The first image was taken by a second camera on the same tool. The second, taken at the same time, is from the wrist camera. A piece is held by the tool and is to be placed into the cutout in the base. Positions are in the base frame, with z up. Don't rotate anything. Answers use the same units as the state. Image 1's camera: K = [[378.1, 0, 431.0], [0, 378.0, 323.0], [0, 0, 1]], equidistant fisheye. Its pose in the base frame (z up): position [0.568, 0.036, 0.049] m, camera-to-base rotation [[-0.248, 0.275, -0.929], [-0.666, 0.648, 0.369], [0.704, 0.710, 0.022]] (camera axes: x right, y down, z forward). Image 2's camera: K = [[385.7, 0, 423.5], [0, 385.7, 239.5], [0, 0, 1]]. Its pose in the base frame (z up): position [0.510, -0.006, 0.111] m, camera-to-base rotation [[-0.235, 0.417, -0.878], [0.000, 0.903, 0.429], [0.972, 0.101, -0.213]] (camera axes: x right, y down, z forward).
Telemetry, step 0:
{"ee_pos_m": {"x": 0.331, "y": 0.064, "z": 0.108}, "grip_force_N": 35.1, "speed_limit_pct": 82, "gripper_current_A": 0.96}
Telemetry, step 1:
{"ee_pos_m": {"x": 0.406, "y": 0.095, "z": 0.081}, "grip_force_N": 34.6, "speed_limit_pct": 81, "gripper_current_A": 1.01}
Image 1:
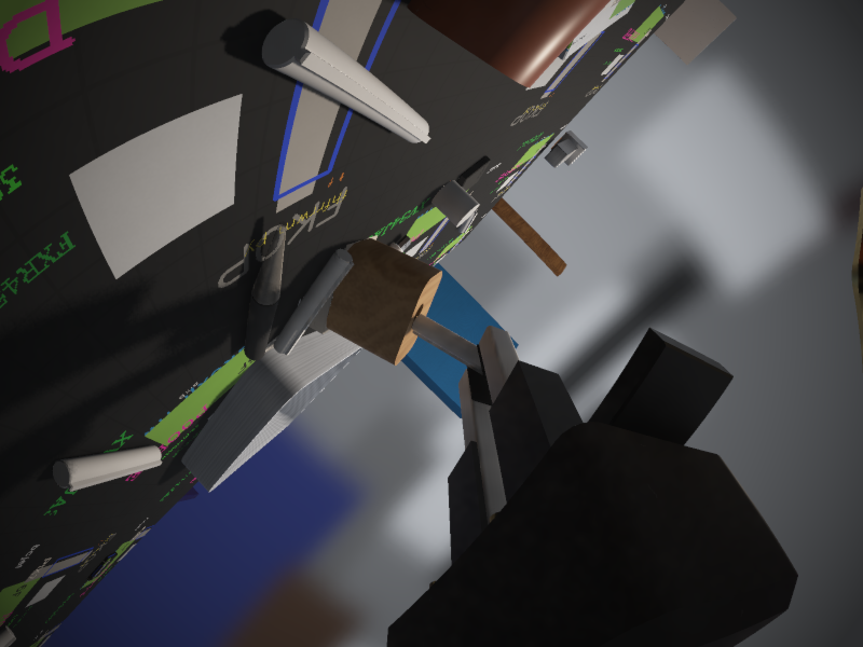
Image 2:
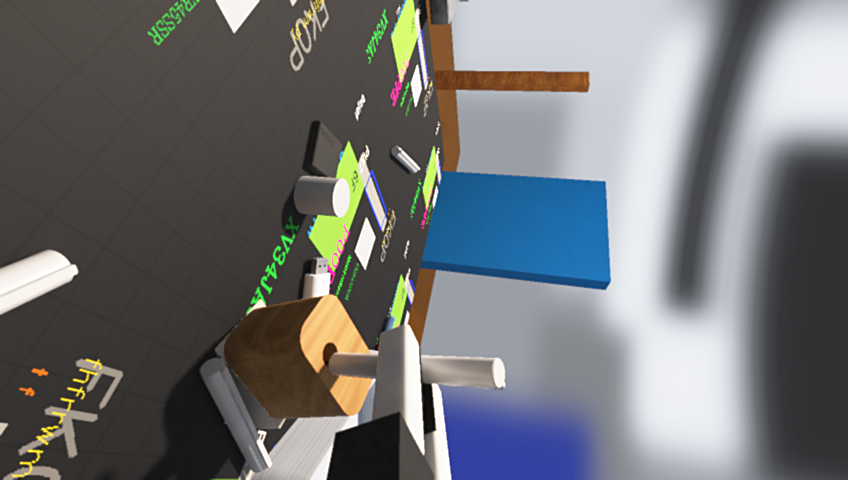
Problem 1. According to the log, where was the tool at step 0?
{"x": 0.331, "y": 0.064, "z": 0.108}
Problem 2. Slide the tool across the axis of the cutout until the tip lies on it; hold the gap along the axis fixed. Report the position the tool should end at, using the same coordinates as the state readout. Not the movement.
{"x": 0.406, "y": 0.091, "z": 0.080}
